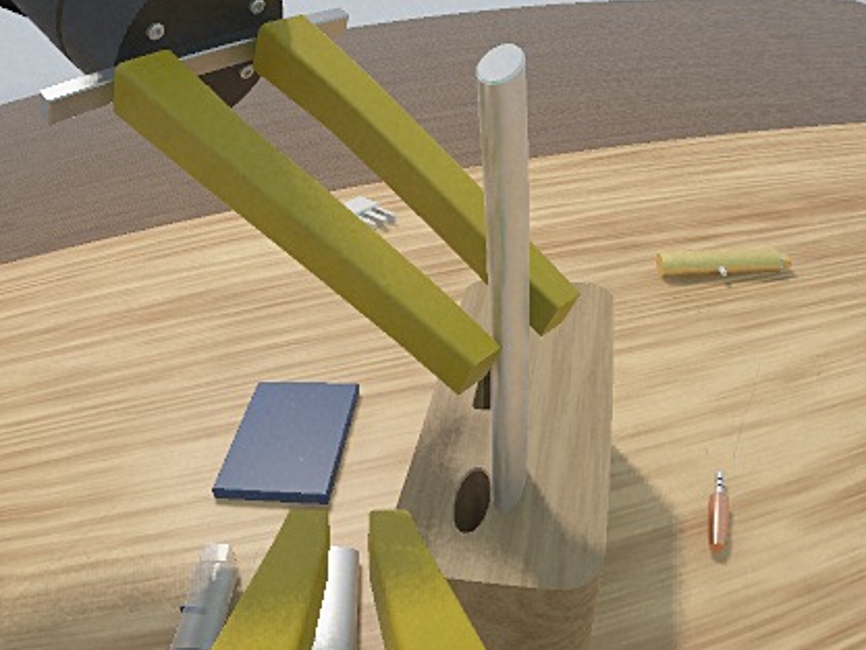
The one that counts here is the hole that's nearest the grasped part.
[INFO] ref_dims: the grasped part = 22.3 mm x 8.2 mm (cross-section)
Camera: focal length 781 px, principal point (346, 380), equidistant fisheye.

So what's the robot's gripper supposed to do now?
Swing the grasped part's top 4° away from the camera, pivoting on its lower end. Turn it 3° counterclockwise, as seen from its top. Shift the grasped part 10.0 mm left and 4.0 mm toward the camera. Then push it straight in.
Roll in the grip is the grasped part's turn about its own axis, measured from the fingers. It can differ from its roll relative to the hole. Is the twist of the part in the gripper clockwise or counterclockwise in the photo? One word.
counterclockwise
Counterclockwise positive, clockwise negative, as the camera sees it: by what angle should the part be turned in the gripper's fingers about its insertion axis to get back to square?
-29°
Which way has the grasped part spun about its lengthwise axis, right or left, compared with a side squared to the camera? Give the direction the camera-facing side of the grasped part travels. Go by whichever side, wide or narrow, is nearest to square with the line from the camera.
left
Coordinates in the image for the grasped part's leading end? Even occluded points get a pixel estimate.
(509, 483)
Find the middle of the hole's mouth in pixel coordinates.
(472, 499)
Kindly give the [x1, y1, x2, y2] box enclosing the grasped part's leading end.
[494, 454, 524, 513]
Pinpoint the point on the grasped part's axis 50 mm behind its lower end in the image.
(510, 336)
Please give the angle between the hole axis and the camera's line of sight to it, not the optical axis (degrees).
44°
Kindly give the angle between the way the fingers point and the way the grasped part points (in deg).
67°
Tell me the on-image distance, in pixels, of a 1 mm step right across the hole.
3.8
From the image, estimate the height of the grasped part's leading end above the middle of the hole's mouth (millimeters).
1.7 mm
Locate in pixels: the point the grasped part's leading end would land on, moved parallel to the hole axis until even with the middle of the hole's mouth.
(509, 487)
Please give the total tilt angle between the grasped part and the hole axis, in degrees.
4°
